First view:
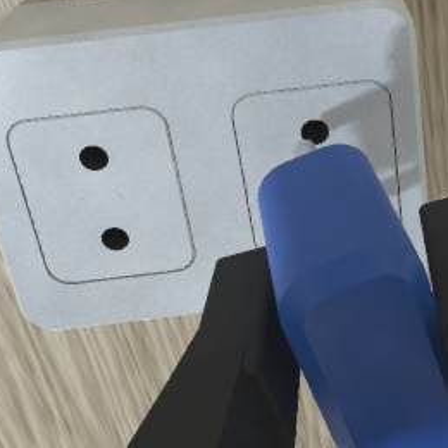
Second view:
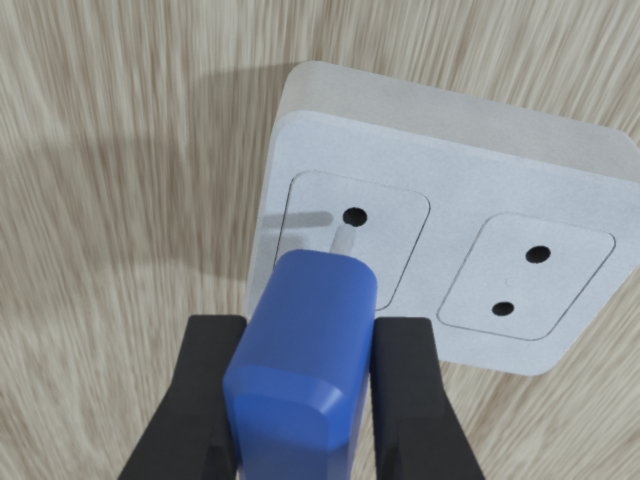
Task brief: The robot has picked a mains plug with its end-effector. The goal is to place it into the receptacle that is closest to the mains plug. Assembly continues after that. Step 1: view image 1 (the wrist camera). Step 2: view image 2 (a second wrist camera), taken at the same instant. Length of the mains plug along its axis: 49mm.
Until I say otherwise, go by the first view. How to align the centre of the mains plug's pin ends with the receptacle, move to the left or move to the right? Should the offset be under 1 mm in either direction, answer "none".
none
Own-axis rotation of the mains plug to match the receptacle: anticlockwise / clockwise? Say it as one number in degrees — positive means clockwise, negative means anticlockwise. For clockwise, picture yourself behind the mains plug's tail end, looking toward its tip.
12
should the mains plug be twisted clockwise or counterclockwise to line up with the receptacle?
clockwise
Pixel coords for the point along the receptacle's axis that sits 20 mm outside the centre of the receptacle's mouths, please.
[322, 235]
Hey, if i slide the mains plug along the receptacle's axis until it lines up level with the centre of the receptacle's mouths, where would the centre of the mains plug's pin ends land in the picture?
[319, 174]
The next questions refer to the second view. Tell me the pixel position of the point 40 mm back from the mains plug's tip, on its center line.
[299, 416]
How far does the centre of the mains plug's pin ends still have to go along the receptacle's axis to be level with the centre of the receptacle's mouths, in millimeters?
5 mm
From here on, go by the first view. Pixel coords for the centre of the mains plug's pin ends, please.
[319, 188]
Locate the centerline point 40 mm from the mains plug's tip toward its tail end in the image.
[372, 339]
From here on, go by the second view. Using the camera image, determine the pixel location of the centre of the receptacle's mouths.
[345, 248]
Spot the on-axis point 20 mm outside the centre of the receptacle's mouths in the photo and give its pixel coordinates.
[342, 312]
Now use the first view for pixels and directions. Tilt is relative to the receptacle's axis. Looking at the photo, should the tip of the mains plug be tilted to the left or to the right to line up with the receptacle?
To the right.
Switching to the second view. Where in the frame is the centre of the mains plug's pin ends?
[345, 264]
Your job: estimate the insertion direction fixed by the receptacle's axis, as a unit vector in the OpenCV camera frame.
[0.06, -0.64, 0.77]
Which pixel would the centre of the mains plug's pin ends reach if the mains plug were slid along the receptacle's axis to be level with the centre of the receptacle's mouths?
[346, 248]
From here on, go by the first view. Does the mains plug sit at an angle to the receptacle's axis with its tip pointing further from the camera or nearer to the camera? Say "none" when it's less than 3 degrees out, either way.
none
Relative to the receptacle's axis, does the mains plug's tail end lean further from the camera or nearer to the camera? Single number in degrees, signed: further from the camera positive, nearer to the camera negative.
-1
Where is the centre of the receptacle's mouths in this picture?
[320, 174]
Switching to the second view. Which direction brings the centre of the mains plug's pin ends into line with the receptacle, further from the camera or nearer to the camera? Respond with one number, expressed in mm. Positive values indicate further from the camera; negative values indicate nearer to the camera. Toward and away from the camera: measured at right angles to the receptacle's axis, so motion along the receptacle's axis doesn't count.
0
